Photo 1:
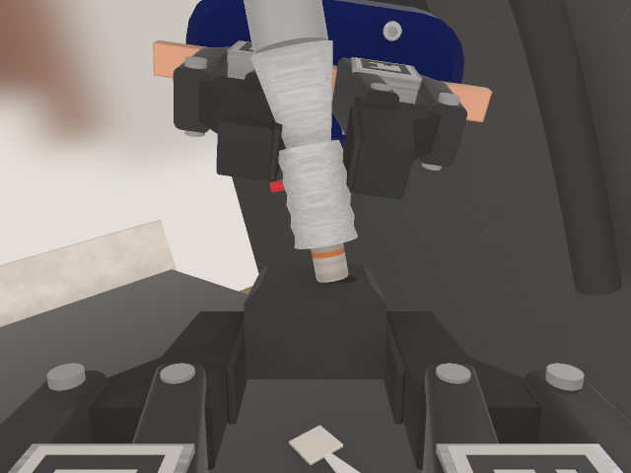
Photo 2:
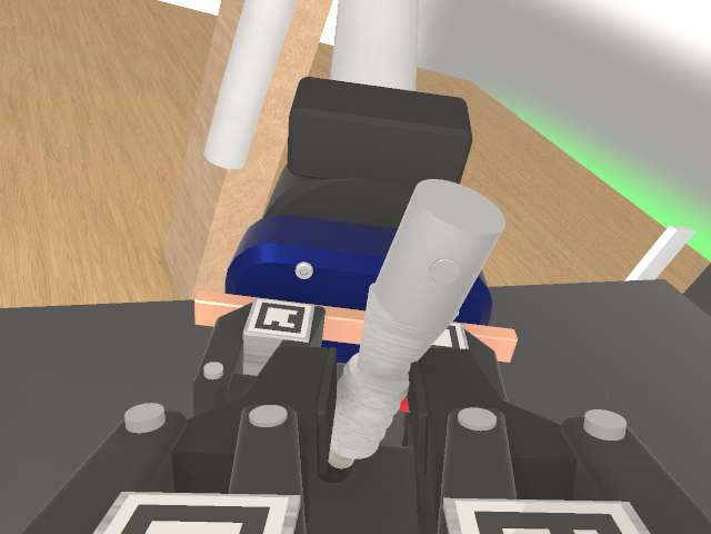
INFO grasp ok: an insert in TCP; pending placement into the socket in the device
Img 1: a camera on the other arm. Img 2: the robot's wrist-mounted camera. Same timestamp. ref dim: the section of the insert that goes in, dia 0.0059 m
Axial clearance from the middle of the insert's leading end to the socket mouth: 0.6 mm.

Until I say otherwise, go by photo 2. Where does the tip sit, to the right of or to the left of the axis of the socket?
right

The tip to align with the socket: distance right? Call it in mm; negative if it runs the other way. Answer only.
-0.9

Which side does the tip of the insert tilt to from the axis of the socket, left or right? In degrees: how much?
10° left

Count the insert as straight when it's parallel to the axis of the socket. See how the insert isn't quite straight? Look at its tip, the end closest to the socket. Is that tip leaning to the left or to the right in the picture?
Left

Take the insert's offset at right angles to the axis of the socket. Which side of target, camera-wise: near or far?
Far.
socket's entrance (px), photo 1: (338, 278)
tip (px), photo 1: (332, 277)
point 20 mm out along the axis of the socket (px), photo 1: (338, 170)
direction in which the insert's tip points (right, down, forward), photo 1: [0.18, 0.97, 0.14]
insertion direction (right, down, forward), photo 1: [0.00, 0.99, 0.15]
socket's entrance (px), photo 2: (332, 466)
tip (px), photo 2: (339, 455)
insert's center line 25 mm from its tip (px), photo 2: (381, 368)
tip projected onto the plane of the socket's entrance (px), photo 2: (338, 457)
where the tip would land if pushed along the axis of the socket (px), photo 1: (332, 281)
